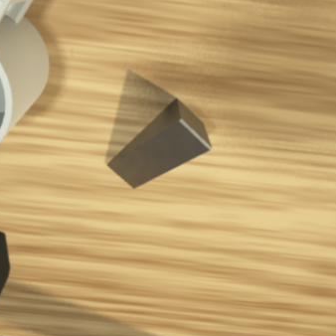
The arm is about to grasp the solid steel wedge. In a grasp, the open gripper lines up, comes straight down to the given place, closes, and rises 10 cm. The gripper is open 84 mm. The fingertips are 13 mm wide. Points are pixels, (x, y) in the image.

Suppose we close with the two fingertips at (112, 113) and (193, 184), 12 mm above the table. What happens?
It's held firmly, and lifts cleanly.
